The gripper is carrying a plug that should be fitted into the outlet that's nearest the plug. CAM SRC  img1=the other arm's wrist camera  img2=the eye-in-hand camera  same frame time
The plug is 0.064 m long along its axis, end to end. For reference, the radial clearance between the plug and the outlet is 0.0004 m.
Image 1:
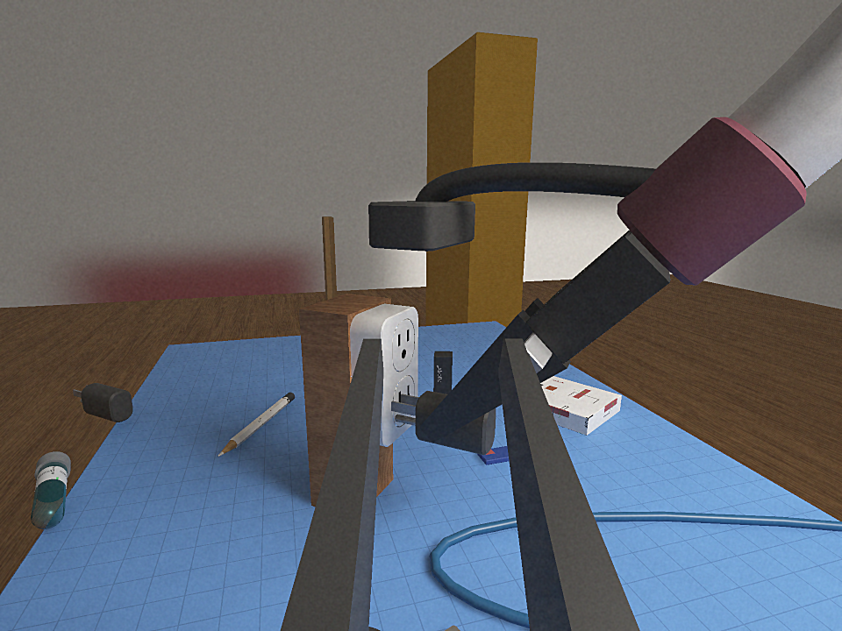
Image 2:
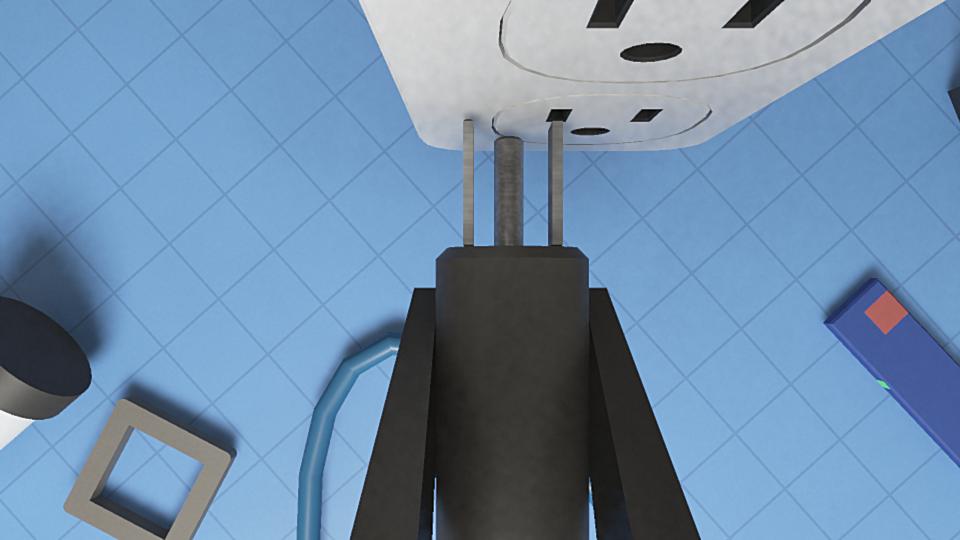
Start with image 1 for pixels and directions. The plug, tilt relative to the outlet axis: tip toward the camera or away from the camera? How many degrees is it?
0 degrees
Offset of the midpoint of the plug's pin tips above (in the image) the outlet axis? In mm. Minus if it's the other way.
-6.4
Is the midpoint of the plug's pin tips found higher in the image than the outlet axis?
No
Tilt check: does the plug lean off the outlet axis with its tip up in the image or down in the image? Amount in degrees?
0 degrees
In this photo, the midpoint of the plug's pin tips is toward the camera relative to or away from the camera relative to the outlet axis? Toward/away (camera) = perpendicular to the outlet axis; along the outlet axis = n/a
Toward
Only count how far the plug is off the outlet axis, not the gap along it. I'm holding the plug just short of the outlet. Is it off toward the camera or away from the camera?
It's off toward the camera.
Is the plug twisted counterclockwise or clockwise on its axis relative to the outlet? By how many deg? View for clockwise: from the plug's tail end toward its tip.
0 degrees
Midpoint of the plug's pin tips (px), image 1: (396, 409)
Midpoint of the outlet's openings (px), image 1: (404, 401)
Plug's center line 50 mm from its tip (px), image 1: (469, 424)
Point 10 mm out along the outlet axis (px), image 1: (417, 403)
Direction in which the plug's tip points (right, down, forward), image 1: [-0.90, -0.12, 0.41]
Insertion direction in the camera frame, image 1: [-0.90, -0.12, 0.41]
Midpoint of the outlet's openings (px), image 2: (596, 123)
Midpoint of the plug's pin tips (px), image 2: (510, 130)
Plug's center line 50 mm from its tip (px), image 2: (510, 456)
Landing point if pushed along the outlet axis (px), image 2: (510, 124)
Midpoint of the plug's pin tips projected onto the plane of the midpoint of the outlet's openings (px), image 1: (394, 409)
